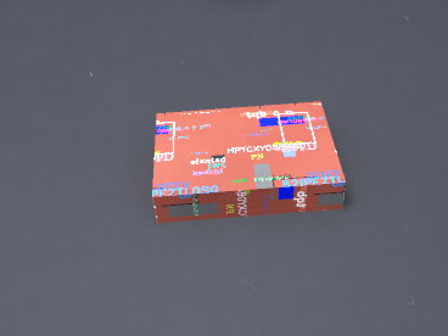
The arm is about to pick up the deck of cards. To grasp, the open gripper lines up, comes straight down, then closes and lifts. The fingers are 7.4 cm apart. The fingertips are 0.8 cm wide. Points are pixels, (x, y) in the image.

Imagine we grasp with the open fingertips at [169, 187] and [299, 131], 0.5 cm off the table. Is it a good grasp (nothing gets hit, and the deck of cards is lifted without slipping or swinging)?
No.
